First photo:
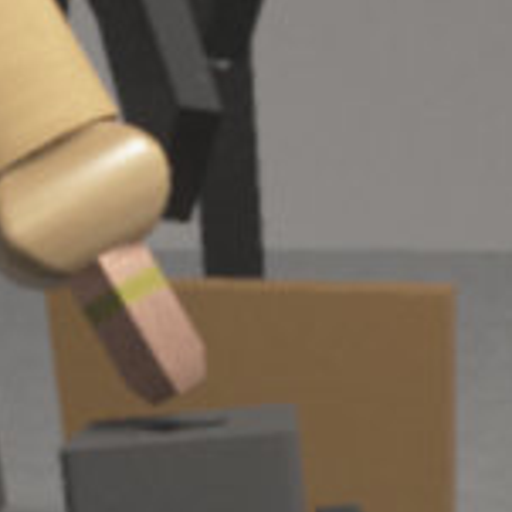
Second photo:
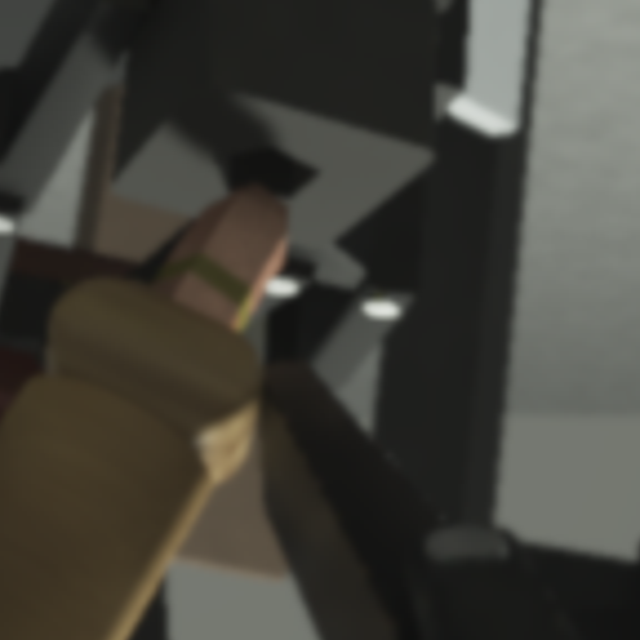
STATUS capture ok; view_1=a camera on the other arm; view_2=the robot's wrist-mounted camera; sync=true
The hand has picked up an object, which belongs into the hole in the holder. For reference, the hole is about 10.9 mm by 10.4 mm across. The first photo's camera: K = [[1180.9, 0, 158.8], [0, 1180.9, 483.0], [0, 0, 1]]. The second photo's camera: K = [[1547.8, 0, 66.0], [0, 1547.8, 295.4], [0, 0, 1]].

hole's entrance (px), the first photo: [185, 425]
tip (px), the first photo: [180, 391]
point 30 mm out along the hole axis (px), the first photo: [158, 159]
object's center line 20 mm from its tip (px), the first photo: [91, 239]
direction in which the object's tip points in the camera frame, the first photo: [0.51, 0.86, 0.10]
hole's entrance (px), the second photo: [265, 174]
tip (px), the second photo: [261, 207]
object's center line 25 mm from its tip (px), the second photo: [145, 392]
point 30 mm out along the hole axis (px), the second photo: [244, 450]
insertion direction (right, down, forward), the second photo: [0.12, -0.91, 0.41]
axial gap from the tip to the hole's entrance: 3.9 mm
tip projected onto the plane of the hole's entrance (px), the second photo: [264, 173]
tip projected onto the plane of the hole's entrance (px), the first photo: [184, 425]
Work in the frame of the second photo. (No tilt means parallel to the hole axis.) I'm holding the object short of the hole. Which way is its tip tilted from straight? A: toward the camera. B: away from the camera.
B
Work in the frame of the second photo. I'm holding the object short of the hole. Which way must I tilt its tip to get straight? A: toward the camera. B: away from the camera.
A
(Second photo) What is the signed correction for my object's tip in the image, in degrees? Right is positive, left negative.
-22°
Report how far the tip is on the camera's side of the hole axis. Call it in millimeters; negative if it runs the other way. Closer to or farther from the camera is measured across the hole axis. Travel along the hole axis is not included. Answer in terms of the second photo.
0.1
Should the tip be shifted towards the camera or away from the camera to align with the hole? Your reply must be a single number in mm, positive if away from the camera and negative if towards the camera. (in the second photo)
0.1
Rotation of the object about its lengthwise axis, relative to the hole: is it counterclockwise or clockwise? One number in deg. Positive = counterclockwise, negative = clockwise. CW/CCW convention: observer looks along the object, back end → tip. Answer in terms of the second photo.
21
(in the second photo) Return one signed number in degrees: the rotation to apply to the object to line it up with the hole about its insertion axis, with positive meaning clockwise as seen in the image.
21
